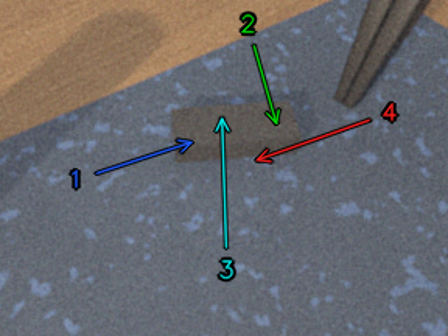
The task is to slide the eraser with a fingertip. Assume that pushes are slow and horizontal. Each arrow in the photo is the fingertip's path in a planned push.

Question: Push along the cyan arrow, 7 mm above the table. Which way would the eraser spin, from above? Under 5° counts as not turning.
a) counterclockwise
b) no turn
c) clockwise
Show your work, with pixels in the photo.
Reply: The push goes from (226, 247) to (222, 118).
In the photo, it goes mostly up.
The center of mass is at (233, 131).
The push's line passes left of the center of mass.
Pushing up, left of the center of mass, turns it clockwise.
Answer: c
